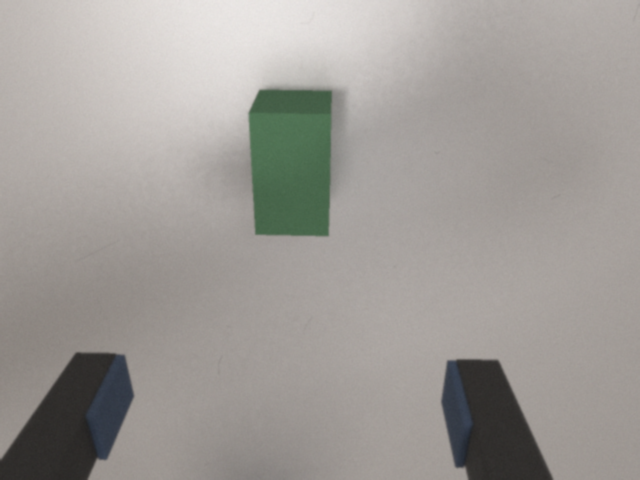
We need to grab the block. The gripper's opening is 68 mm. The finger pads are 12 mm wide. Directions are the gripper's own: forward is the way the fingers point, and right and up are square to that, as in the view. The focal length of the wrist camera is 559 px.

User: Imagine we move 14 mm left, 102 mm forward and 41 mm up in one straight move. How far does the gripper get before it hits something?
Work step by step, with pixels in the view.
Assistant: Path of the gripper's tip: [285, 377] to [265, 73]
Height above the table: 112 mm to 11 mm
Nothing is in the way.
Answer: All the way

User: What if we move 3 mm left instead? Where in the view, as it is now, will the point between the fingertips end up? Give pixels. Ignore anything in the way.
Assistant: [273, 378]

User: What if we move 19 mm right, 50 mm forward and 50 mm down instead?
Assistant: [357, 383]

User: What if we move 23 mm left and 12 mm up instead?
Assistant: [171, 331]

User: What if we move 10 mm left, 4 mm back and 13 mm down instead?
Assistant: [240, 431]

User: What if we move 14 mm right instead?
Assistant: [349, 378]

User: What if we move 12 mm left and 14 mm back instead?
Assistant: [220, 428]

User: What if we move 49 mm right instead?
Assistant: [514, 381]
